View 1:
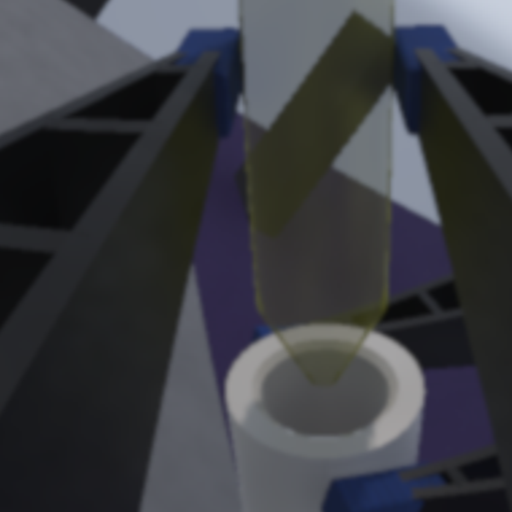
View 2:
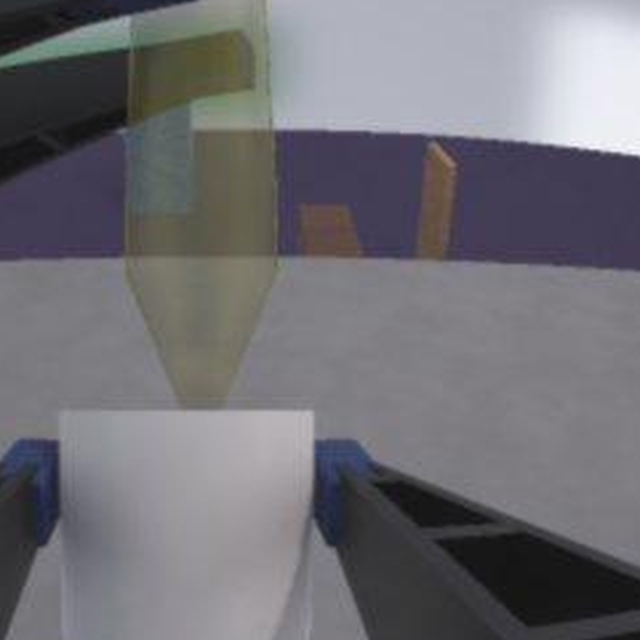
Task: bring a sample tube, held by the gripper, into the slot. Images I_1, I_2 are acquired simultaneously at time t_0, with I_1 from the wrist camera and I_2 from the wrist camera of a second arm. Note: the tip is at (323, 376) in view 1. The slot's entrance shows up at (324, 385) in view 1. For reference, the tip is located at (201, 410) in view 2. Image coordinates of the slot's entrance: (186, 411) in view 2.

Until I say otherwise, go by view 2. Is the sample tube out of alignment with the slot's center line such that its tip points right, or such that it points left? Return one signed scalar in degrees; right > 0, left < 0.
0
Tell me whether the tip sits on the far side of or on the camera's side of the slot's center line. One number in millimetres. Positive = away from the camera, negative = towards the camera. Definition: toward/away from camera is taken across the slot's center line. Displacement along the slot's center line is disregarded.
-1
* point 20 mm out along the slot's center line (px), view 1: (323, 323)
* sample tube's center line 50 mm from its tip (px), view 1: (319, 202)
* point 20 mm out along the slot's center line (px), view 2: (186, 301)
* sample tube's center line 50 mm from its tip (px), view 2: (200, 146)
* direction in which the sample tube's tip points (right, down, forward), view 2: [0.00, 1.00, -0.06]
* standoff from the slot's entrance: 0 mm
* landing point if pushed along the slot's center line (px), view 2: (201, 411)
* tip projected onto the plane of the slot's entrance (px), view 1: (323, 377)
